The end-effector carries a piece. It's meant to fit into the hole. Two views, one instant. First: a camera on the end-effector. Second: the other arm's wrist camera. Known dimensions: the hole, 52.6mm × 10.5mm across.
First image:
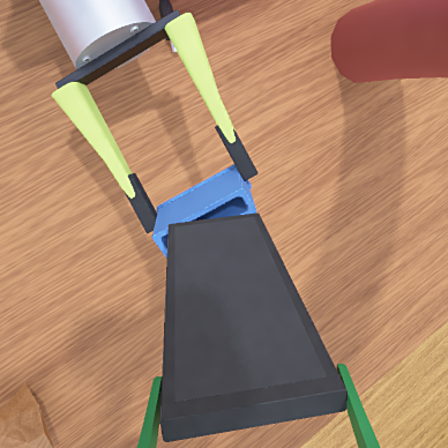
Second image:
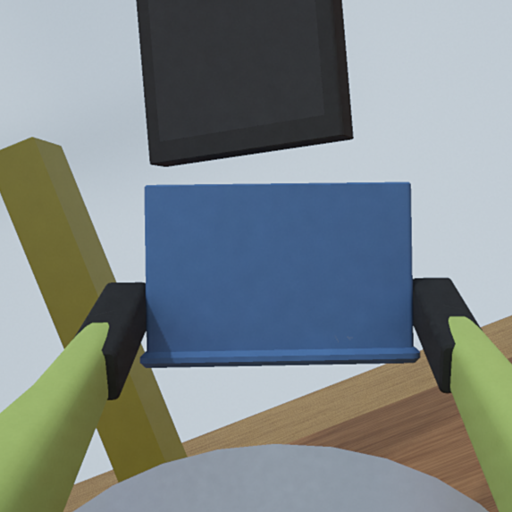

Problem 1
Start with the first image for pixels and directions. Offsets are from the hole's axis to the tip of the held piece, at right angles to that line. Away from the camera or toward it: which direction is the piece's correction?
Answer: Away from the camera.
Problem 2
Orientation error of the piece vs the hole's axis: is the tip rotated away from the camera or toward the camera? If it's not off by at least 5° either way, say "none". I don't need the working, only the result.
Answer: none
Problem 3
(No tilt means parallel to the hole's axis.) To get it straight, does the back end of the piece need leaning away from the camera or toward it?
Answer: Away from the camera
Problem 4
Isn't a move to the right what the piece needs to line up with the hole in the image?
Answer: No
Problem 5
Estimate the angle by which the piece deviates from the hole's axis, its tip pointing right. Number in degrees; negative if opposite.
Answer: -3
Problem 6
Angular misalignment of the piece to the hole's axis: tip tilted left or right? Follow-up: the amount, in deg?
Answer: 3° left
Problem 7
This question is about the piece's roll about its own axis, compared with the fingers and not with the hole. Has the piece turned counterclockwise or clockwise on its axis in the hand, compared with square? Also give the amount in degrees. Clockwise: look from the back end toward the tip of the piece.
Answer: 0°
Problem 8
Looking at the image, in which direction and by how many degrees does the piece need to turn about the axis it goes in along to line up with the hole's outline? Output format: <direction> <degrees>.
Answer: counterclockwise 24
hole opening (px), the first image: (204, 224)
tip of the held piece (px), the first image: (214, 224)
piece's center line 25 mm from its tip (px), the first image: (219, 246)
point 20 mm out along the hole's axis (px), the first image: (204, 242)
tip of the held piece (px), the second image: (248, 152)
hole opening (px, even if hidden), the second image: (278, 187)
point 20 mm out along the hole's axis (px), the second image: (277, 101)
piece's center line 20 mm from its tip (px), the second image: (240, 66)
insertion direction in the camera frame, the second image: [0.02, 1.00, 0.00]
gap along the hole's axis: 8.1 mm
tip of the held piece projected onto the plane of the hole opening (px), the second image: (248, 187)
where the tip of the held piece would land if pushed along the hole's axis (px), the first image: (214, 218)
